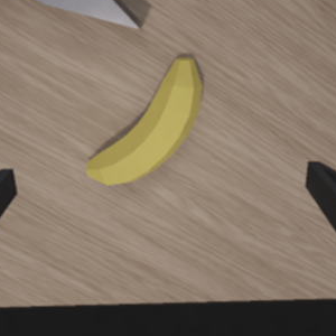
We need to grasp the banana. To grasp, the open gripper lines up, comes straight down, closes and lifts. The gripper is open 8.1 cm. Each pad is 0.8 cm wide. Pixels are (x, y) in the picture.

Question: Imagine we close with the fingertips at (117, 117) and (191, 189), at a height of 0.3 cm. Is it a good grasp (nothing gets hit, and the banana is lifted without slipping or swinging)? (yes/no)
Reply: yes
